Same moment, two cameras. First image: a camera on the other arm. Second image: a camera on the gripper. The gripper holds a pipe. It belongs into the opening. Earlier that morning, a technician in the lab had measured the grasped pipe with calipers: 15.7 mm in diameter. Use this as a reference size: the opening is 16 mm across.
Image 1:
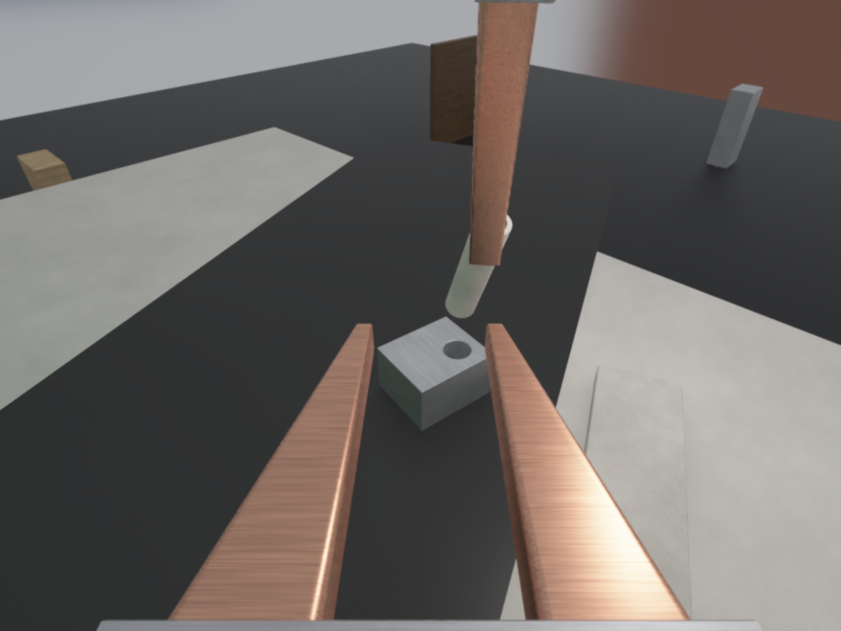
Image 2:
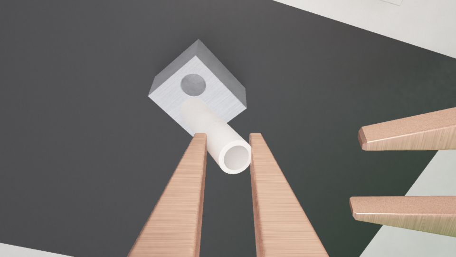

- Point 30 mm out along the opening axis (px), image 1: (459, 306)
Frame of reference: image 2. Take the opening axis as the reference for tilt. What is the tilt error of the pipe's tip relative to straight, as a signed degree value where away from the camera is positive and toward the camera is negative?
+15°
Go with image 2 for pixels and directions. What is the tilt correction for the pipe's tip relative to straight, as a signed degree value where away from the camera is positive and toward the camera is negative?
-15°
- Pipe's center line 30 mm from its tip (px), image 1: (473, 271)
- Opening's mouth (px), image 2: (193, 85)
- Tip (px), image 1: (460, 305)
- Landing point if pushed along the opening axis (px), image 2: (197, 85)
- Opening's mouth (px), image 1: (457, 349)
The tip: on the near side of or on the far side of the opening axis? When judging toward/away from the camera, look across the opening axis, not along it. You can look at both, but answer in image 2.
Near side
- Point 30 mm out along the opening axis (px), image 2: (189, 109)
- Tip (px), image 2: (193, 110)
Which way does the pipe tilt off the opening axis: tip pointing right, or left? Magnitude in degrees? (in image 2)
Left, 18°
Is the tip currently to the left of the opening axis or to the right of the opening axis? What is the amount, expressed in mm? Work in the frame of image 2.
Right, 2.4 mm
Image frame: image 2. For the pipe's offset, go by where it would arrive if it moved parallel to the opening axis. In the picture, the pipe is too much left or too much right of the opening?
Too much right
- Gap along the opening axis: 32.7 mm
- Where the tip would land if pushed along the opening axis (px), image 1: (457, 352)
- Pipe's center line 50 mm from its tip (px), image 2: (223, 143)
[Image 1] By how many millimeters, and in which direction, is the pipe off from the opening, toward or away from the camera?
2.5 mm toward the camera
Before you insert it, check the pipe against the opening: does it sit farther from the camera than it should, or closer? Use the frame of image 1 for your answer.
Closer
